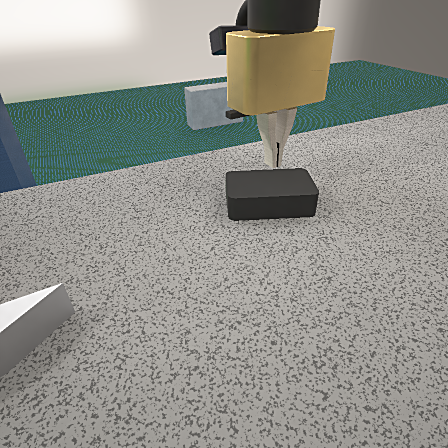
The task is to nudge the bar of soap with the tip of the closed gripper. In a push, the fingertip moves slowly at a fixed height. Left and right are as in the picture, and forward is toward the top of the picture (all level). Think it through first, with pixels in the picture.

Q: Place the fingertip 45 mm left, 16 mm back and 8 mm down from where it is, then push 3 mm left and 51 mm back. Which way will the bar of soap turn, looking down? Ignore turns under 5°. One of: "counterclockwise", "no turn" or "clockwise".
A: Center of mass: [269, 193]
Path: [232, 178] to [230, 203]
Looking along the push, its line passes 37 mm right of the center of mass.
Pushing on the right turns it counterclockwise.
Answer: counterclockwise
